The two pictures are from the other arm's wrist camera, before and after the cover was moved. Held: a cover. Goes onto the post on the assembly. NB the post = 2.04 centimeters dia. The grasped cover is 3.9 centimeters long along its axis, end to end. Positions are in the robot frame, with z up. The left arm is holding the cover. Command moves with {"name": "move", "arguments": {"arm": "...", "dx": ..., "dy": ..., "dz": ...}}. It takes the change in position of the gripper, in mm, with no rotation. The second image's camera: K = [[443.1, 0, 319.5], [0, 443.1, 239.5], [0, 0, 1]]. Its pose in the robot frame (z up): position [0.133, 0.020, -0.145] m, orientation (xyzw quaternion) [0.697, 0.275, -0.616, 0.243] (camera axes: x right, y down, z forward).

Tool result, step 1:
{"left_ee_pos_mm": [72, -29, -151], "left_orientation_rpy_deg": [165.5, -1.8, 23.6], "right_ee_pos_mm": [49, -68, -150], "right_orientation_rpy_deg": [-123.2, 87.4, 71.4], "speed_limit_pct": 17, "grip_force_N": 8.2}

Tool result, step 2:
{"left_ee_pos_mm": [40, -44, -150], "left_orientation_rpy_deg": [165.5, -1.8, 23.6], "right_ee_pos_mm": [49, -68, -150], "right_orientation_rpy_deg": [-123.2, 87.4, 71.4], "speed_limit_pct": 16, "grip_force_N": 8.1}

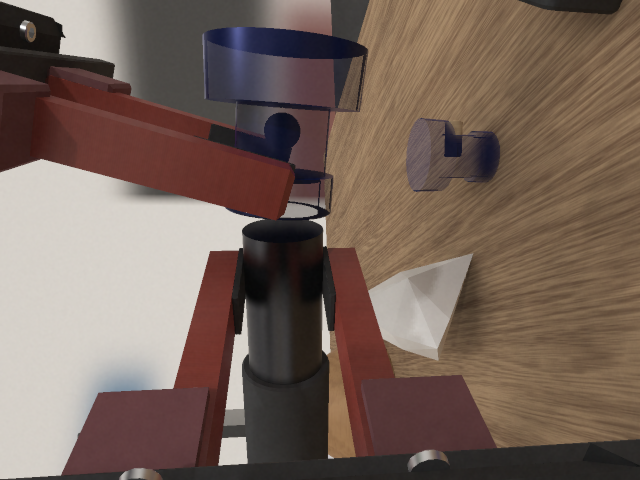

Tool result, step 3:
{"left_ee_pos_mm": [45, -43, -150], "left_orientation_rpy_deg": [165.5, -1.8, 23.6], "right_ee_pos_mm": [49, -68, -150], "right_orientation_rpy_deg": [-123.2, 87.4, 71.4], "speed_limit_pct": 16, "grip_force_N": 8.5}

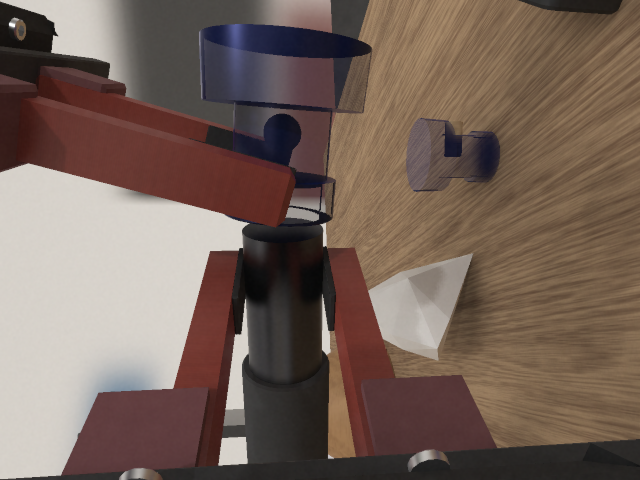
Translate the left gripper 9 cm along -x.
{"name": "move", "arguments": {"arm": "left", "dx": -90, "dy": 0, "dz": 0}}

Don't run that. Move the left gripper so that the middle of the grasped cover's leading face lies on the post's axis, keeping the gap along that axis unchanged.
{"name": "move", "arguments": {"arm": "left", "dx": -2, "dy": -1, "dz": -1}}
